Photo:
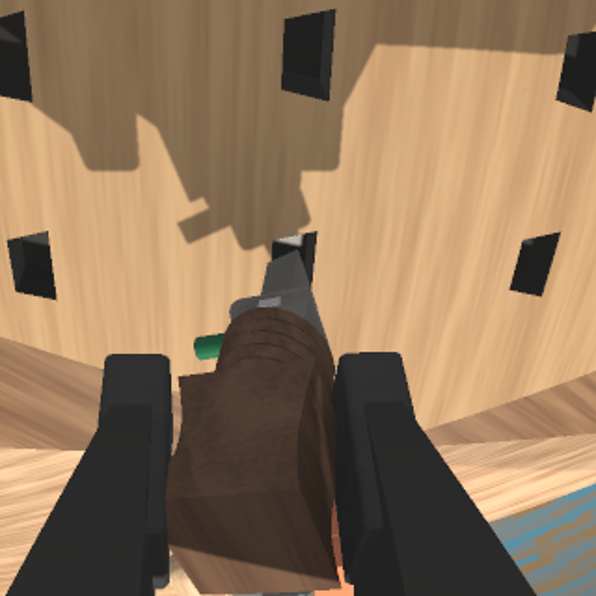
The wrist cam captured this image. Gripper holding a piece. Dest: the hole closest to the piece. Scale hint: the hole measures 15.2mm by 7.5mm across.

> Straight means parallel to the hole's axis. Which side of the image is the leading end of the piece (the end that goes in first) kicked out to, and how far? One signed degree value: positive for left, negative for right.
-11°
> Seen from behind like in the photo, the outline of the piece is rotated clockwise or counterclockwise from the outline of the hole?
counterclockwise
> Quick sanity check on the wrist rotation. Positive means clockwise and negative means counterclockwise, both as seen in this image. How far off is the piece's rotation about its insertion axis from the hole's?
-20°
